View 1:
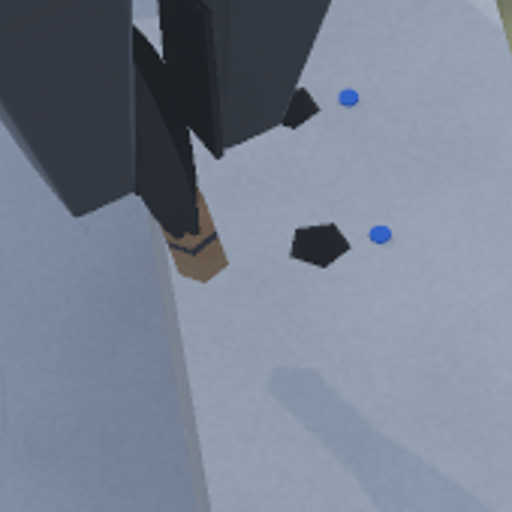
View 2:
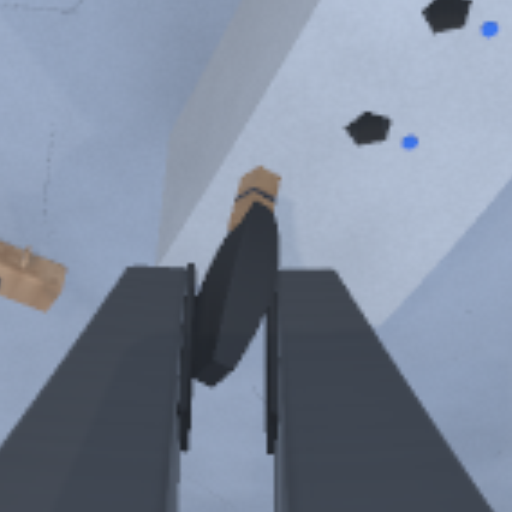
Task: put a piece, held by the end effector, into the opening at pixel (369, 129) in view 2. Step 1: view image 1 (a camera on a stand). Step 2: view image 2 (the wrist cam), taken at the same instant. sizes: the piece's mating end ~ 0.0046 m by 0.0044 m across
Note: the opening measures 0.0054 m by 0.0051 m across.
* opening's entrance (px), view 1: [319, 244]
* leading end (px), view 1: [204, 264]
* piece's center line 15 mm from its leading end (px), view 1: [161, 151]
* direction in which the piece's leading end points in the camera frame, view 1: [0.23, 0.69, 0.68]
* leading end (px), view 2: [262, 180]
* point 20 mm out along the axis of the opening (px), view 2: [389, 254]
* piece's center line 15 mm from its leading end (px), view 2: [239, 272]
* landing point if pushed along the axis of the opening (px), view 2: [261, 141]
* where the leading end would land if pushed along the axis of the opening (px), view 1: [209, 315]
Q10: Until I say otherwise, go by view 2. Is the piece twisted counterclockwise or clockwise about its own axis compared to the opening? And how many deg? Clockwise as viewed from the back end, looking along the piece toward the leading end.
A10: 6° clockwise
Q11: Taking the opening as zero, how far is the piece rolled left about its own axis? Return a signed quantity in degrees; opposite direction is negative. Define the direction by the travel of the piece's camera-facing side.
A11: -6
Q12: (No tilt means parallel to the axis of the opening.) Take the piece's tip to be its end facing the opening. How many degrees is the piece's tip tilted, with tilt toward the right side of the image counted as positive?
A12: 9°
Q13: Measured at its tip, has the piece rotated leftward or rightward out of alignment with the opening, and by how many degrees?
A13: Rightward, 9°
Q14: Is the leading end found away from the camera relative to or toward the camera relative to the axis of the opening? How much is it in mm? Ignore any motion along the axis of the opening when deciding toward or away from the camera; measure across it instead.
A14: 0.2 mm away
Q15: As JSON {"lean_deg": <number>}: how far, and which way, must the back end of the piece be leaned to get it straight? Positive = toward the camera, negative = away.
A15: {"lean_deg": -6}
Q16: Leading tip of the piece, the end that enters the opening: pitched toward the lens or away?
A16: Away
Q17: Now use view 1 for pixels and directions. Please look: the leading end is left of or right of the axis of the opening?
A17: left
